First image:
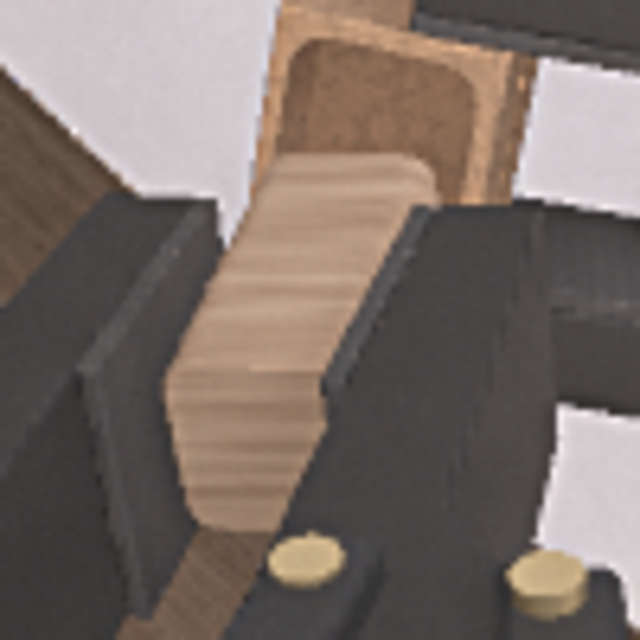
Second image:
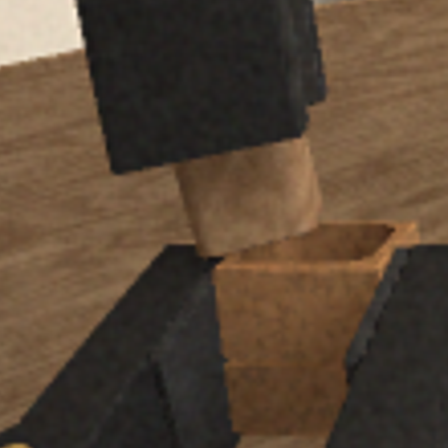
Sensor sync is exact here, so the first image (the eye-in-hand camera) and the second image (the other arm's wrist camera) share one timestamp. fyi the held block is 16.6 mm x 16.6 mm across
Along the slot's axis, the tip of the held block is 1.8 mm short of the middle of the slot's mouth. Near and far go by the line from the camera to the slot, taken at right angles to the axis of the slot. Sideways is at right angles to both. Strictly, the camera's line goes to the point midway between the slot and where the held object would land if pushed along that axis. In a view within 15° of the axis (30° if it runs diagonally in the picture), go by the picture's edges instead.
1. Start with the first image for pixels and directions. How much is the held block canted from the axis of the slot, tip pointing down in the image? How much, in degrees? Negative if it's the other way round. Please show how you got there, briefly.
Tip at [354, 231]
30 mm back along its center line: [282, 420]
If it were straight, that would be at [261, 360]
The difference has a component of 64.6 px down in the image
At about 11.54 px/mm, that's 64.6 / 11.54 = 5.6 mm
Its tail end leans asin(5.6 / 30) = 11° that way, so its tip points up in the image
=> -11
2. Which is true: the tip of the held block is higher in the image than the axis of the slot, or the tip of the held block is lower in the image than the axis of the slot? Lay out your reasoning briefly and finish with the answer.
Tip at [354, 231], slot at [372, 145]
Gap along the axis ≈ 1.8 mm
Pushed straight in, it lands at [359, 224]
Its miss has a component of 78.8 px down in the image
Scale that way ≈ 10.26 px/mm
Offset = 78.8 / 10.26 = 7.7 mm
=> lower
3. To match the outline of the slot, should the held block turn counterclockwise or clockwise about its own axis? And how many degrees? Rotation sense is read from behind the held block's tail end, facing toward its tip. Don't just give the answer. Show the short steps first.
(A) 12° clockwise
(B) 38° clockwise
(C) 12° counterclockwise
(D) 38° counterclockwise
Across its tip, its midline runs from [270, 230] to [440, 232]
Matched to the slot, that would run from [270, 213] to [440, 248]
So it's rolled about 12° counterclockwise
=> A
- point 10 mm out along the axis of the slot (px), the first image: [344, 179]
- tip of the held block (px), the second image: [262, 229]
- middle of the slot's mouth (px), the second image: [319, 242]
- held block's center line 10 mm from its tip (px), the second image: [243, 159]
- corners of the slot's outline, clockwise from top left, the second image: [231, 262], [276, 224], [401, 223], [367, 262]
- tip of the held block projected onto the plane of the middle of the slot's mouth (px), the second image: [264, 242]
